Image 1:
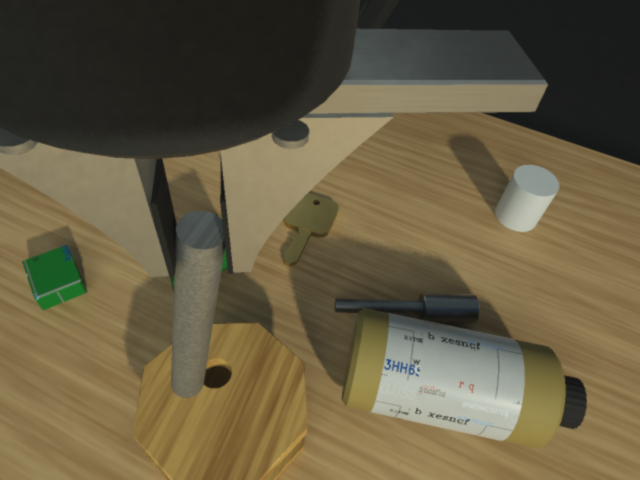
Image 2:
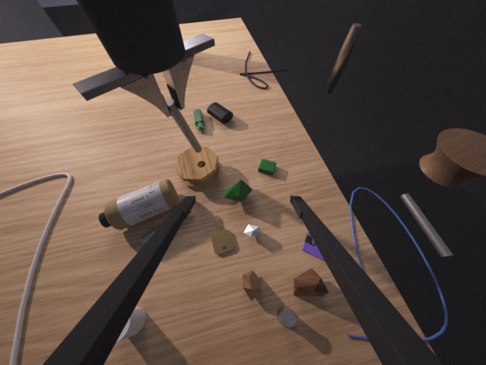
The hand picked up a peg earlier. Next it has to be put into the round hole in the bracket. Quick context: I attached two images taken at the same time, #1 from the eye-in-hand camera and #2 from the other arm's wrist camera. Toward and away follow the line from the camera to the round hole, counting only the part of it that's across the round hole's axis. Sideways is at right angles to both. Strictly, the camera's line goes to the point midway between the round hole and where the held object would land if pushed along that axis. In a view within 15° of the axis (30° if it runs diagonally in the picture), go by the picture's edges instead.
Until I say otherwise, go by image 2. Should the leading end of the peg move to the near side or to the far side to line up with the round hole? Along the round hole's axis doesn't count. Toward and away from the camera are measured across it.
near side
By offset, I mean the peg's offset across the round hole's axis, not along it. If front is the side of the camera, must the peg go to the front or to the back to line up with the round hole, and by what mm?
To the front, 12.5 mm.
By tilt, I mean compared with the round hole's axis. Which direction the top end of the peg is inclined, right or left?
It is inclined to the left.
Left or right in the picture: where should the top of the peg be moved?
Right
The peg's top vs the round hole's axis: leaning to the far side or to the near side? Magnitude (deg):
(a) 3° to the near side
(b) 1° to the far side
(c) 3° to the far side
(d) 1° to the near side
a
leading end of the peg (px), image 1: (187, 382)
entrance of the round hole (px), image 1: (215, 373)
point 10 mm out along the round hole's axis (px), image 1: (213, 361)
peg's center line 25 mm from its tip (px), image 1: (190, 348)
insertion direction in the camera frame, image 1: [-0.08, 0.63, 0.78]
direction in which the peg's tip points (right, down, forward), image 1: [-0.24, 0.62, 0.75]
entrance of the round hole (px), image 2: (201, 164)
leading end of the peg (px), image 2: (198, 149)
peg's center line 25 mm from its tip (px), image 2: (191, 138)
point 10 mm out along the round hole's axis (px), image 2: (199, 159)
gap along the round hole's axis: 17.4 mm
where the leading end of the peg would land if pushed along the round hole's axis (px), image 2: (201, 157)
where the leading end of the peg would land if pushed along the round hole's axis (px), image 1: (193, 401)
